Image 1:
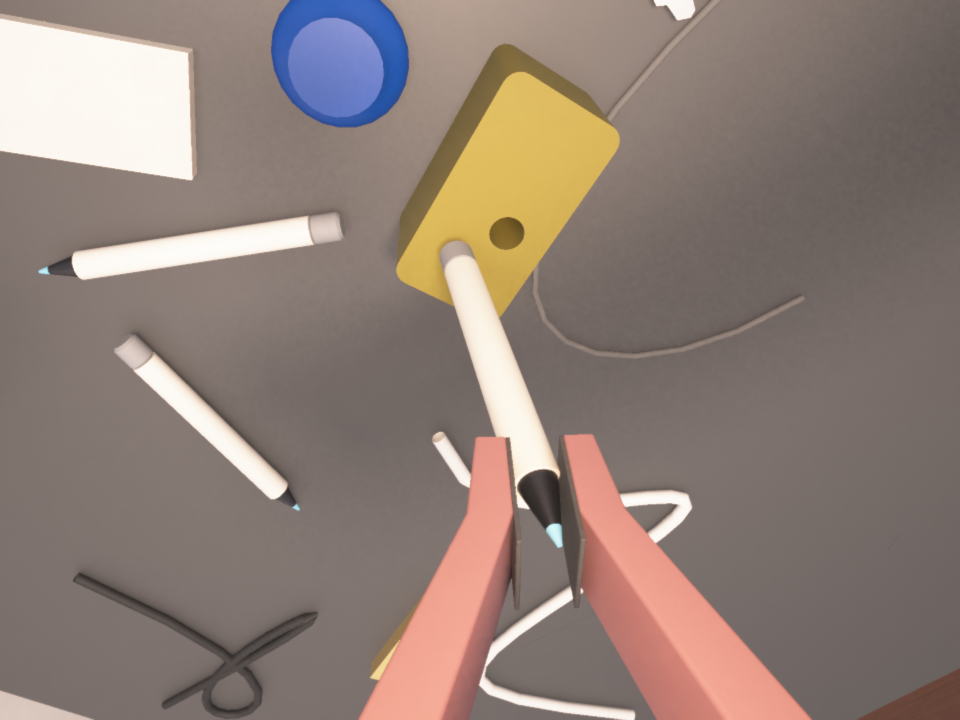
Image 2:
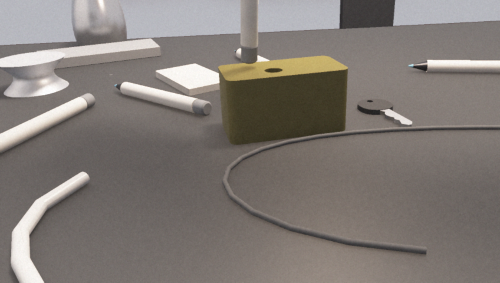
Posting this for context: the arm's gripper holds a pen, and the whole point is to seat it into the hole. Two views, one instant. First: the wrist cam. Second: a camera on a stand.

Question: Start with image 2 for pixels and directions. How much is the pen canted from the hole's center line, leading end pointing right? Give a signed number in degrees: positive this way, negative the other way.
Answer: -2.9
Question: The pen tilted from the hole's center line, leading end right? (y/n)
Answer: No
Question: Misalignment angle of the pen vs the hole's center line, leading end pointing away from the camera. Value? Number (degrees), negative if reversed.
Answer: 8.1
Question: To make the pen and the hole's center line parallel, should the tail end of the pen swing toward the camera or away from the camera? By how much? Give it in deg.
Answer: 8.1° away
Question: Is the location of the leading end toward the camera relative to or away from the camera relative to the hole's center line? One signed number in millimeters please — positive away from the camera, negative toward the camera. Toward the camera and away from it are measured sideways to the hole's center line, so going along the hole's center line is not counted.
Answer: 8
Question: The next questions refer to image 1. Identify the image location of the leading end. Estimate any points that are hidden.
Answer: [455, 253]
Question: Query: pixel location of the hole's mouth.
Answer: [506, 233]
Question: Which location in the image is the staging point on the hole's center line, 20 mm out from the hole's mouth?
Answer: [514, 266]
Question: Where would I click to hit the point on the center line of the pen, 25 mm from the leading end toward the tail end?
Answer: [472, 302]
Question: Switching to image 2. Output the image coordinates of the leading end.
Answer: [249, 61]
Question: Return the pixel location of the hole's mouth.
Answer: [273, 70]
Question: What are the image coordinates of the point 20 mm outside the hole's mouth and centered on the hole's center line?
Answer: [272, 32]
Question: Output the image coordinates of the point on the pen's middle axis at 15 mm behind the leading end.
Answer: [249, 35]
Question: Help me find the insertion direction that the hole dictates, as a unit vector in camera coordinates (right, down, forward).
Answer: [0.04, 0.92, 0.39]
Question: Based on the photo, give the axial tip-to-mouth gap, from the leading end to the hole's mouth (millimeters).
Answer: 4
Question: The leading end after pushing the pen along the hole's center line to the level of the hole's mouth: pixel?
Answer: [249, 67]
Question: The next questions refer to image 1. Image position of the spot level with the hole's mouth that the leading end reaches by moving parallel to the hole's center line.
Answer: [455, 248]
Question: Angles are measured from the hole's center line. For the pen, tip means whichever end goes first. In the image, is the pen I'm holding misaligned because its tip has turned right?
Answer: No
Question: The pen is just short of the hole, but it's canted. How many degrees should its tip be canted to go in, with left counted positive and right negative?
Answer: -7.2°
